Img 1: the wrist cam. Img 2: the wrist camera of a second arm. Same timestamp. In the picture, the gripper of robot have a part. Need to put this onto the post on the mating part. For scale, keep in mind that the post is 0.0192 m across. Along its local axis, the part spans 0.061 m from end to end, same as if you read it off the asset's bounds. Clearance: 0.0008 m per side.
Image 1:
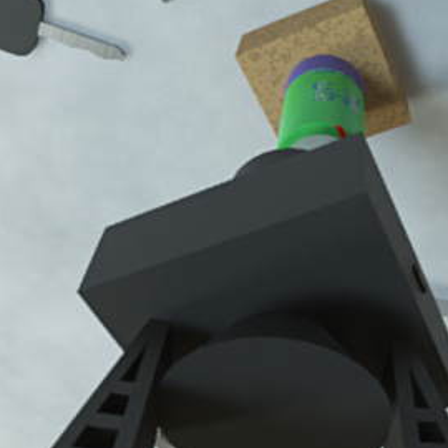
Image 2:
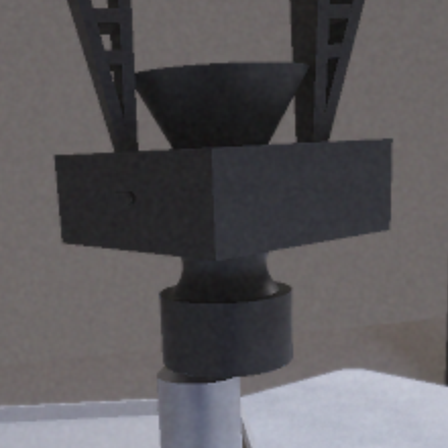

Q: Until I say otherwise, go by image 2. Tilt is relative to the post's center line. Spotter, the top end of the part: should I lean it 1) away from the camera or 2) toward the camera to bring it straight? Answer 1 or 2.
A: 1
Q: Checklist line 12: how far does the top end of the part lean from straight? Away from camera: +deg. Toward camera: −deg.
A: -2.3°
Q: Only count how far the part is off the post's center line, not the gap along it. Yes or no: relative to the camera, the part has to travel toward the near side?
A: No
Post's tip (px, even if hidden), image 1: (317, 217)
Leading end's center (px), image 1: (291, 205)
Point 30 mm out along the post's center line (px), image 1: (312, 310)
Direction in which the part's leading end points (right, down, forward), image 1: [0.04, -0.56, 0.83]
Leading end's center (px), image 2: (227, 359)
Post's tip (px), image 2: (197, 364)
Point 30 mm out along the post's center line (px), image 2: (192, 231)
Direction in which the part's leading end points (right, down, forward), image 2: [0.05, 0.96, 0.28]
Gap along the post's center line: 1.5 mm
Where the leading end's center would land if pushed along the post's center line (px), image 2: (227, 365)
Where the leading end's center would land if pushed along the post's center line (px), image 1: (292, 201)
